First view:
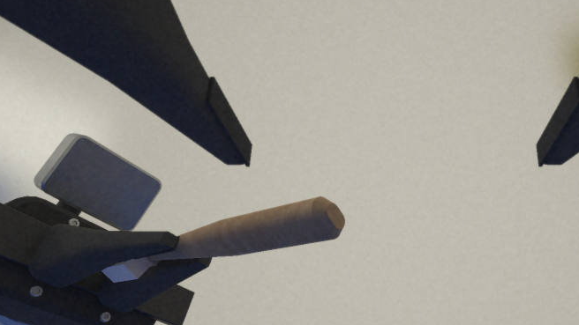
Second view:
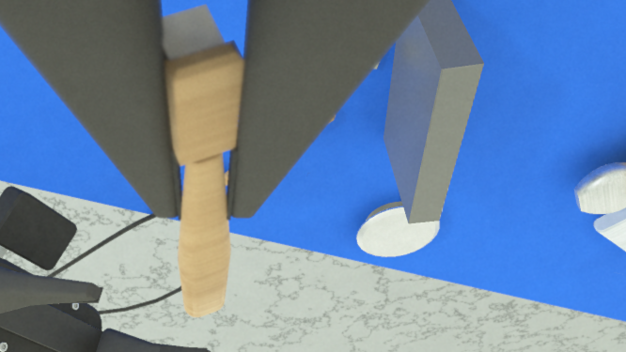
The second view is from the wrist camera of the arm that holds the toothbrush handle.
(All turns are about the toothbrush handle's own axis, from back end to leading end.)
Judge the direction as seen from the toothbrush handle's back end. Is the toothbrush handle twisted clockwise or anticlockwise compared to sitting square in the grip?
Anticlockwise
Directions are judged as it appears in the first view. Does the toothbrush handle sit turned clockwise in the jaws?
Yes
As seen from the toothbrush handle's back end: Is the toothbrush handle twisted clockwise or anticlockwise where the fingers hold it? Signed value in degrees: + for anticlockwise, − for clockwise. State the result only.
21
